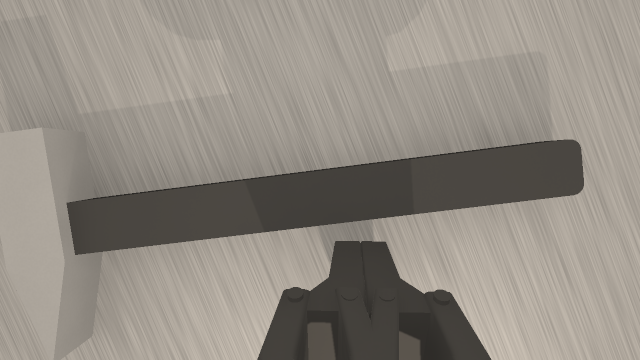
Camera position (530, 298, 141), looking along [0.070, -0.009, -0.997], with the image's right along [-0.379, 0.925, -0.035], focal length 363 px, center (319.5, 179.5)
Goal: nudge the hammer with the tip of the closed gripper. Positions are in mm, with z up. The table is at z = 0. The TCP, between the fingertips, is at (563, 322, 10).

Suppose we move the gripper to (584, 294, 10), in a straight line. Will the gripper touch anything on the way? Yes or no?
No

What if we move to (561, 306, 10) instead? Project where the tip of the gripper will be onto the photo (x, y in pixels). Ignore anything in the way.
(322, 245)
